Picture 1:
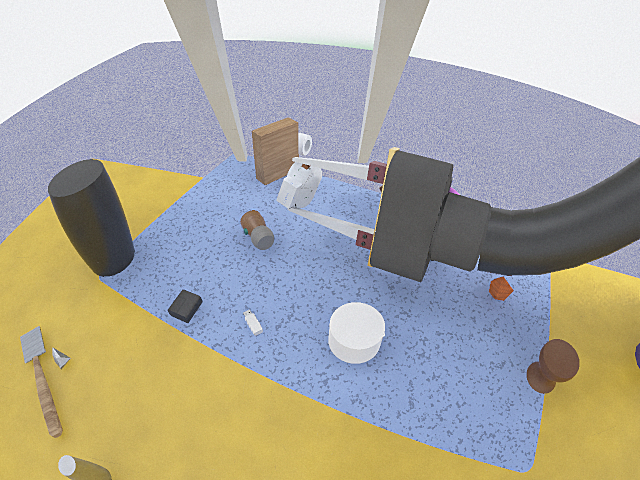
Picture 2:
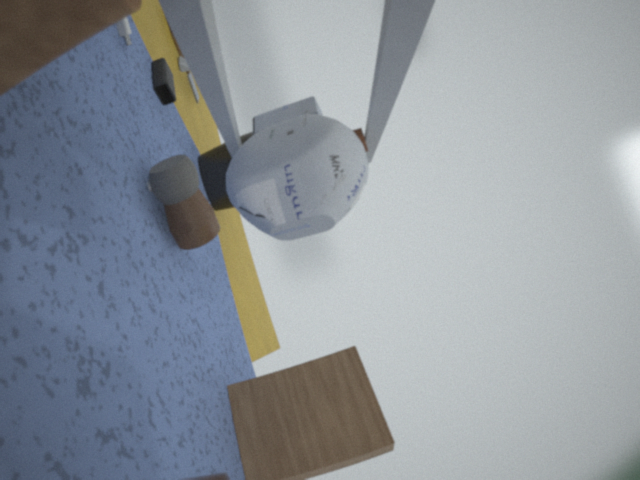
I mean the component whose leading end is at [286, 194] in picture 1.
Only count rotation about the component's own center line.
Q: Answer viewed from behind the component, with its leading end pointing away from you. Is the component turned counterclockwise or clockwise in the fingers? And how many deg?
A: 19.0° counterclockwise
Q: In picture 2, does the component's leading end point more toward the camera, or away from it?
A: away
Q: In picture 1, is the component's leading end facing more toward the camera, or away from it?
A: toward
